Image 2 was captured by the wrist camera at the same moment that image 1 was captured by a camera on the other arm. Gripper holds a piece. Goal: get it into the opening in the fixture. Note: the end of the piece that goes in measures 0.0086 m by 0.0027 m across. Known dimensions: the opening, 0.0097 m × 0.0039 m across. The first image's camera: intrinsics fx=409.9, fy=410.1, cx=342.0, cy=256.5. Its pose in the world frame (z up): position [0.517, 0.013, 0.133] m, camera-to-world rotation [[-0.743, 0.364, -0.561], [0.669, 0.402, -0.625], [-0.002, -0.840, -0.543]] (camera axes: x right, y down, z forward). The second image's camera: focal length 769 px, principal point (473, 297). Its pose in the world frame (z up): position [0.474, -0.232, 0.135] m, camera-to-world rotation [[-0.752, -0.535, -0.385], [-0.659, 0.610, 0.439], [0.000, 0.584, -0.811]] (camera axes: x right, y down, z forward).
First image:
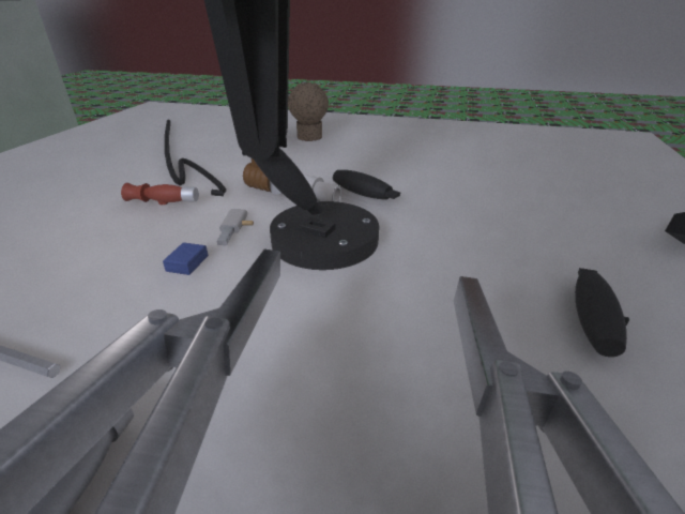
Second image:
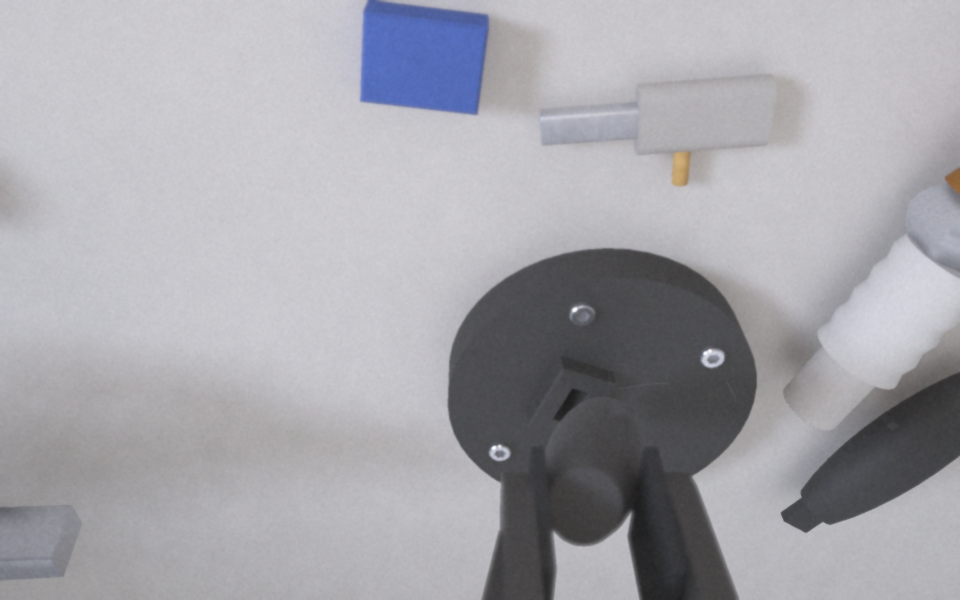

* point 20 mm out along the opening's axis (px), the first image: (316, 193)

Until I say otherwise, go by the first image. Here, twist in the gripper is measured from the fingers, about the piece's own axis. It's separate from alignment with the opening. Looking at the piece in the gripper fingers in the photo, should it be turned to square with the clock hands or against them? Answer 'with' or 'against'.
against

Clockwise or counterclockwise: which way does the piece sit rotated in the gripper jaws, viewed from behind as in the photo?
Clockwise

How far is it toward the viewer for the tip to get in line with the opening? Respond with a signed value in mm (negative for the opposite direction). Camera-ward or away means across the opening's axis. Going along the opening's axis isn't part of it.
7
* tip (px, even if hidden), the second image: (604, 418)
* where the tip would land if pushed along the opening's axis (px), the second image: (602, 404)
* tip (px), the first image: (317, 212)
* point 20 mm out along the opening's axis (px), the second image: (581, 478)

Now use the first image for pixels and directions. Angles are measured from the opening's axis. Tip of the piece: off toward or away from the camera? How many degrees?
Away, 8°

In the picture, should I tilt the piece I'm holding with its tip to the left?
Yes

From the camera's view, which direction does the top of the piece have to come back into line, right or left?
Right
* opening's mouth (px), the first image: (317, 224)
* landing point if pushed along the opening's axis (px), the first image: (317, 218)
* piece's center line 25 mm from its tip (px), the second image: (598, 446)
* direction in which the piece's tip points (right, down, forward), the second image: [0.22, -0.05, 0.98]
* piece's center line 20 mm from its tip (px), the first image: (297, 189)
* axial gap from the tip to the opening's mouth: 4 mm
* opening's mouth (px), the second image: (570, 406)

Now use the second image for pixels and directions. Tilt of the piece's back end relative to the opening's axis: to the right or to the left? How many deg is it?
6° left

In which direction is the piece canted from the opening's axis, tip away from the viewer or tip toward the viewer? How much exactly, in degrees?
34° away
